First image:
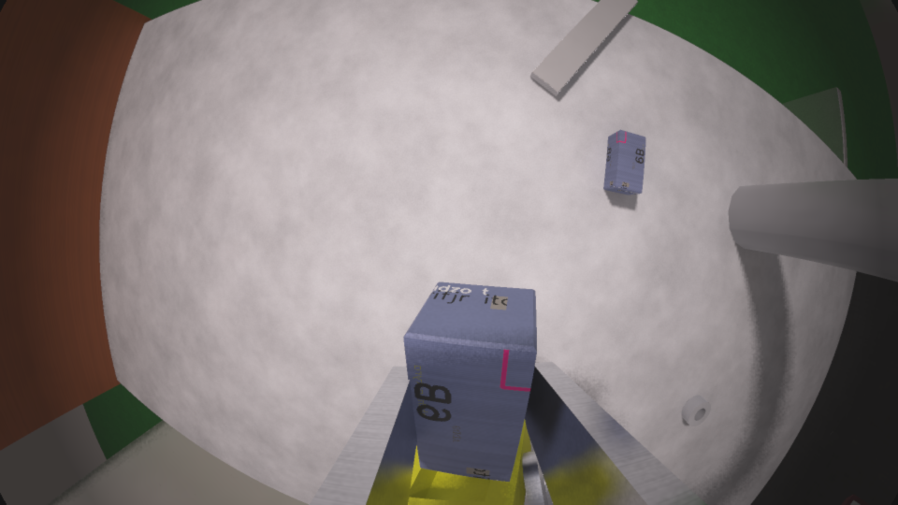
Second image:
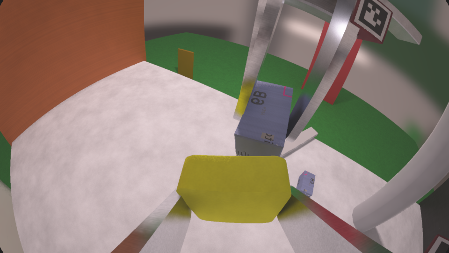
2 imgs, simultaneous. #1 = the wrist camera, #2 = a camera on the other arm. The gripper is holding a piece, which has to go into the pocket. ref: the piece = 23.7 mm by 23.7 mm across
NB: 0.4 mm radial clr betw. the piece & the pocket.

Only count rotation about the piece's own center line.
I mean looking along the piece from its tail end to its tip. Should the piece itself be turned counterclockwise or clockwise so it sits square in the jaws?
Counterclockwise
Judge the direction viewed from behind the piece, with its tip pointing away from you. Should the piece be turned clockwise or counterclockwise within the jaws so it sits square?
Counterclockwise
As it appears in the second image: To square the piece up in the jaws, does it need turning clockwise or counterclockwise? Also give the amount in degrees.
Clockwise, 13°
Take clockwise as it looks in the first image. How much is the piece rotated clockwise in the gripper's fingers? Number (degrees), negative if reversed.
13
